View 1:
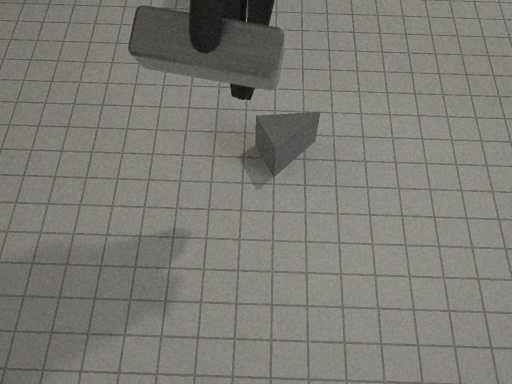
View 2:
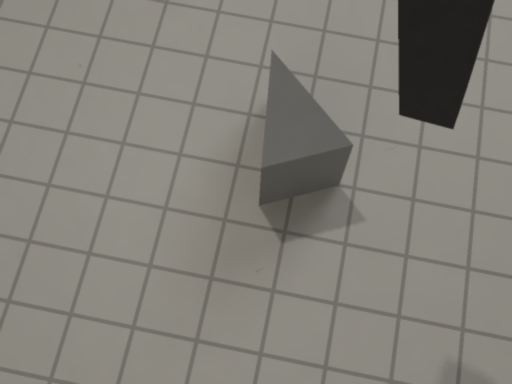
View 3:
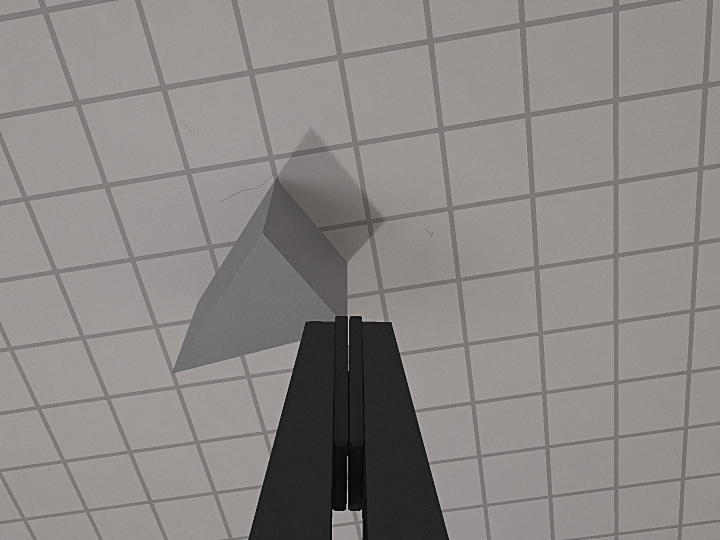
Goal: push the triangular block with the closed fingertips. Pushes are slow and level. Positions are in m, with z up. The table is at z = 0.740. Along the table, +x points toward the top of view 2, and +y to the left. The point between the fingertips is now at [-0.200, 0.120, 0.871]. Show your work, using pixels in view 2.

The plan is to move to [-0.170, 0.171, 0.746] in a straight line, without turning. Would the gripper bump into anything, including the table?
Path of the gripper's tip: [432, 105] to [251, 176]
Height above the table: 0.131 m to 0.006 m
After 0.094 m, a finger hits the triangular block at [273, 159].
Answer: Yes.
